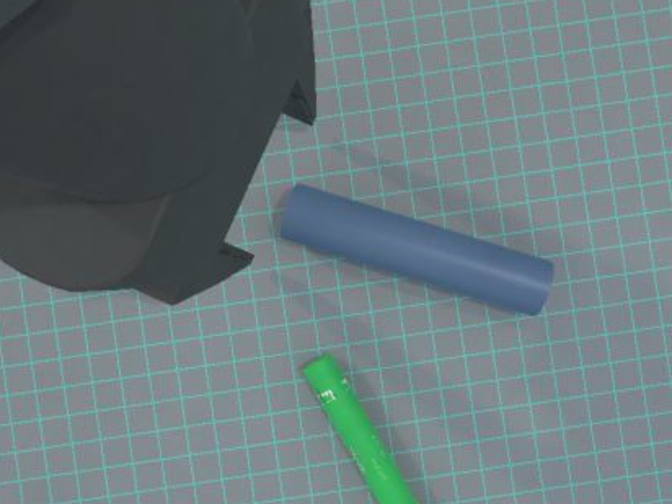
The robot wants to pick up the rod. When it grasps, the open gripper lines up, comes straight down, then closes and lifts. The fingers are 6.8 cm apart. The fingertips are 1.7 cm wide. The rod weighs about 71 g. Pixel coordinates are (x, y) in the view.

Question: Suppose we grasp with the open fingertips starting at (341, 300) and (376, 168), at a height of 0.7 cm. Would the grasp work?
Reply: Yes
